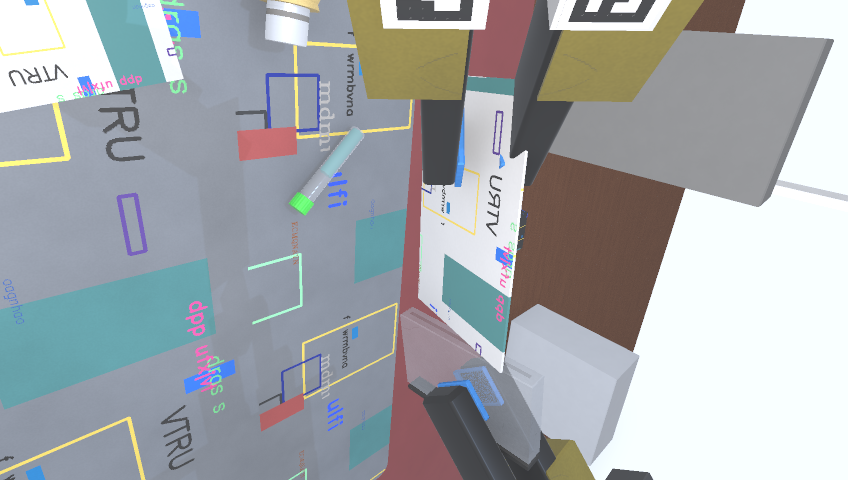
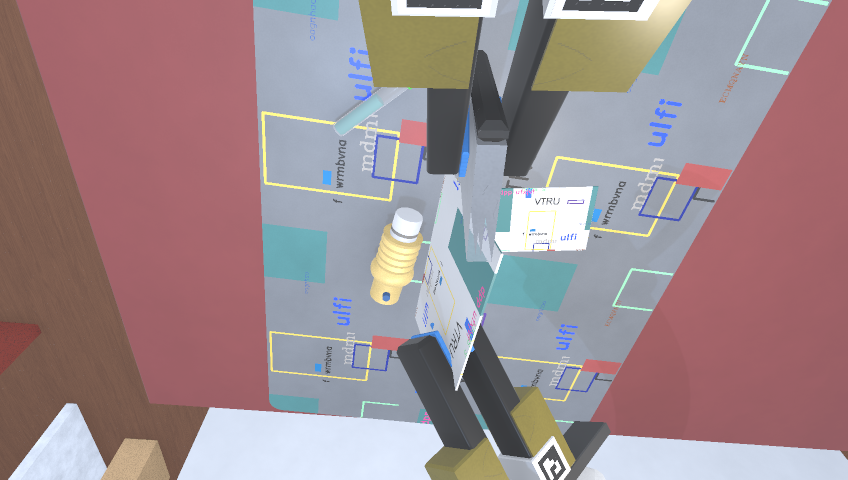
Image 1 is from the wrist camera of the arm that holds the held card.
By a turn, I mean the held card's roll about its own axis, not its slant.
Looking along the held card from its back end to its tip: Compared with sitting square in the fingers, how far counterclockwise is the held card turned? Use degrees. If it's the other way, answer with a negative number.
30
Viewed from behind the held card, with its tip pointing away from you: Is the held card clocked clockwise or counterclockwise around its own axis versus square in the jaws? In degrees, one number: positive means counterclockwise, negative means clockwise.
30
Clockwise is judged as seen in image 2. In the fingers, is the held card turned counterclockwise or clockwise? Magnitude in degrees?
30° clockwise
